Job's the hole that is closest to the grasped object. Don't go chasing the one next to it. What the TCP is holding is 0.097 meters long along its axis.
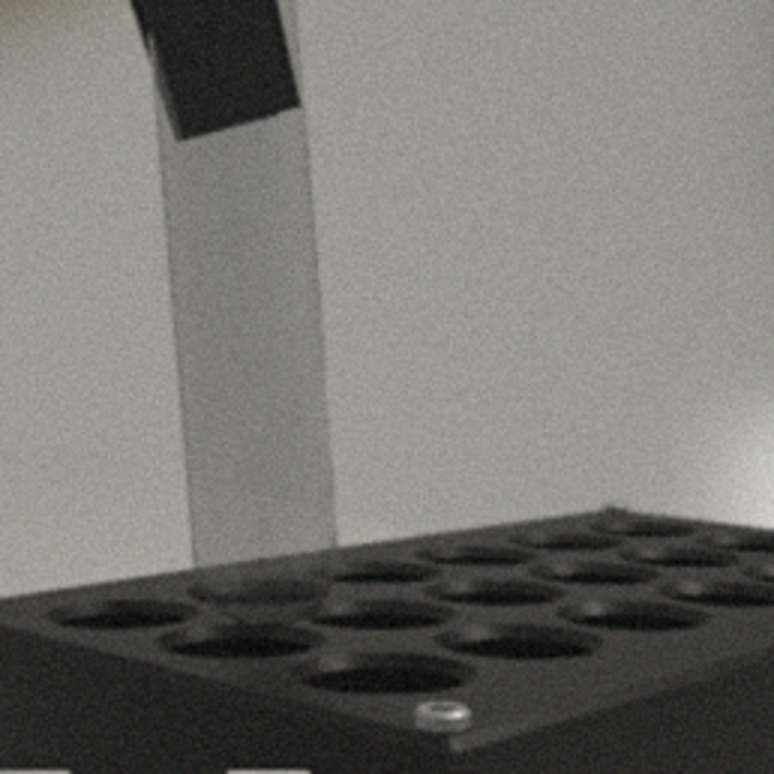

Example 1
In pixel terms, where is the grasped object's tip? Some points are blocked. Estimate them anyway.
(270, 625)

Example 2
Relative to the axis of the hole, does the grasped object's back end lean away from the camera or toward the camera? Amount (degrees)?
toward, 1°

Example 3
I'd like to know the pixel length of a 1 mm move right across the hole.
7.2

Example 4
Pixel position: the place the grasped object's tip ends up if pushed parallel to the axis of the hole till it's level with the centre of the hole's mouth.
(270, 647)

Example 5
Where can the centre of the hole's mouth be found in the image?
(240, 640)

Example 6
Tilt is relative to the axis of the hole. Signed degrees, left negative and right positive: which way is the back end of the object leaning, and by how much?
-3°

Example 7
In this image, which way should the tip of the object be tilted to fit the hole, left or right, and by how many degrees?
Left, 3 degrees

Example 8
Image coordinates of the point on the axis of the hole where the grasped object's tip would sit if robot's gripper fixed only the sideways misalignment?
(239, 618)

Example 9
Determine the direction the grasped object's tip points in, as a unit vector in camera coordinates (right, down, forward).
[0.08, 0.97, 0.23]

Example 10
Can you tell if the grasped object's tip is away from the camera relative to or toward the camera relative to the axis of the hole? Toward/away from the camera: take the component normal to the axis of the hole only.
toward

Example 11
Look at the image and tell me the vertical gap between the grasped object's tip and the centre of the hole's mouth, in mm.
3.0 mm
